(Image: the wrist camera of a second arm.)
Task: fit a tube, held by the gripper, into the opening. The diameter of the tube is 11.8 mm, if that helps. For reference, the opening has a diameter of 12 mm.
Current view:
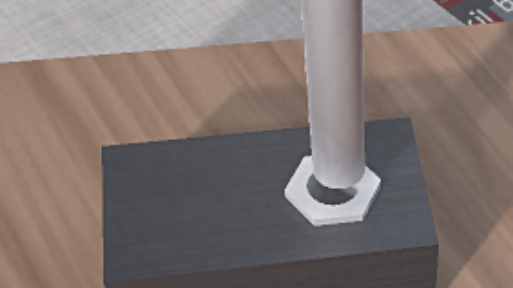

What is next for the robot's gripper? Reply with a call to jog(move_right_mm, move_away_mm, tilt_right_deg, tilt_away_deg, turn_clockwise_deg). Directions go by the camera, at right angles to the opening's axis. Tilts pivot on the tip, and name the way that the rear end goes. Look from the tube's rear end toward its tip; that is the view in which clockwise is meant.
jog(-1.4, -1.0, 1, 2, 0)
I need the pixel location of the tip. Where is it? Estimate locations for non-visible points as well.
(339, 168)
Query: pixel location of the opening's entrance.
(333, 185)
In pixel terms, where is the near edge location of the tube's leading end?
(339, 188)
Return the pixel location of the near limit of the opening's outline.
(333, 205)
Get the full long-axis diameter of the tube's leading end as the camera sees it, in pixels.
52 px
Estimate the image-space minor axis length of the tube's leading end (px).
40 px
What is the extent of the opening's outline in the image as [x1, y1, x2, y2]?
[306, 165, 359, 205]
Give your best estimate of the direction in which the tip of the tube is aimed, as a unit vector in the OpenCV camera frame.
[-0.08, 0.60, 0.79]
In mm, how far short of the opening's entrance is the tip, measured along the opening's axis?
4.6 mm
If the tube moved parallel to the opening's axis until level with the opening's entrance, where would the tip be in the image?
(339, 181)
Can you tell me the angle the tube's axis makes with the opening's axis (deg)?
2°
